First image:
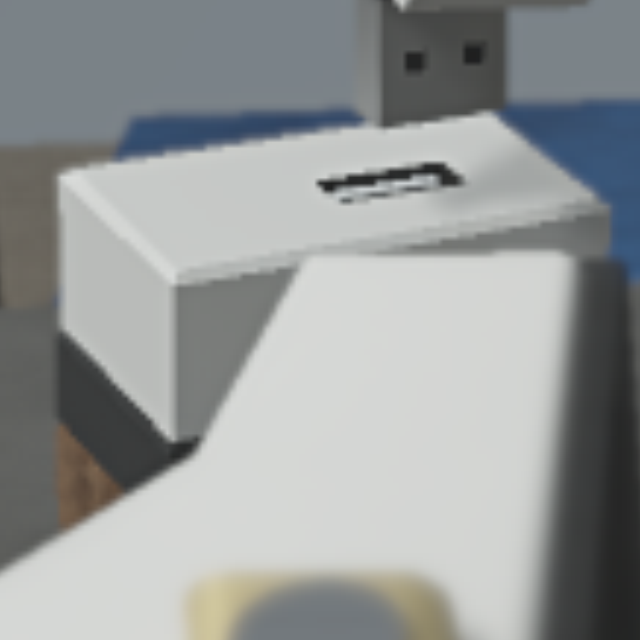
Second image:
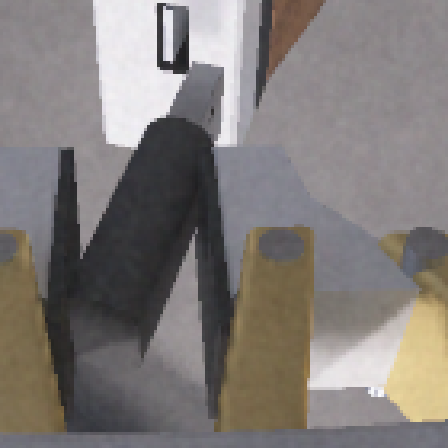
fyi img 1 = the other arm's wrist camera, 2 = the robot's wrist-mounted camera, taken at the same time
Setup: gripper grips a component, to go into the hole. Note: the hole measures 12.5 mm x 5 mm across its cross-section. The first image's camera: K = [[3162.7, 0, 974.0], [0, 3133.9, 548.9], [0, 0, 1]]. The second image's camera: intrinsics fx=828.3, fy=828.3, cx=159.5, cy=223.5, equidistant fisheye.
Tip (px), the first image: (431, 112)
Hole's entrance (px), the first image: (391, 182)
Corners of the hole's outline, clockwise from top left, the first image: (313, 181), (442, 160), (469, 183), (339, 204)
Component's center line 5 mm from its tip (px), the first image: (432, 56)
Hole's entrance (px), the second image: (172, 39)
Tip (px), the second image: (207, 96)
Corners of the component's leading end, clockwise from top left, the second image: (192, 59), (225, 66), (221, 131), (190, 124)
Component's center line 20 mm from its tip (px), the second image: (160, 202)
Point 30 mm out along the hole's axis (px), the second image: (103, 182)
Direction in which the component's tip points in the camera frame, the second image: [0.32, -0.74, 0.60]
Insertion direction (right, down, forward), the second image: [0.29, -0.73, 0.62]
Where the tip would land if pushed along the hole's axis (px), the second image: (224, 53)
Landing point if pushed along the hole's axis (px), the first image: (426, 220)
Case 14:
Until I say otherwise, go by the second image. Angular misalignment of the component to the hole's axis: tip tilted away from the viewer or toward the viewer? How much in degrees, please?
1.7 degrees toward
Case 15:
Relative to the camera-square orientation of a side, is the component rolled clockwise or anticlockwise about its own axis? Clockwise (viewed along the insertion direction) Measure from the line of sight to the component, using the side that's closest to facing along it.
Anticlockwise
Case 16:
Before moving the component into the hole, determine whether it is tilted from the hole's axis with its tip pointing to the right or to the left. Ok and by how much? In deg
1.2 degrees right
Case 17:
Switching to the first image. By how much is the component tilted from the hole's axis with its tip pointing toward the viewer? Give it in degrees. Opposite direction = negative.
0.9
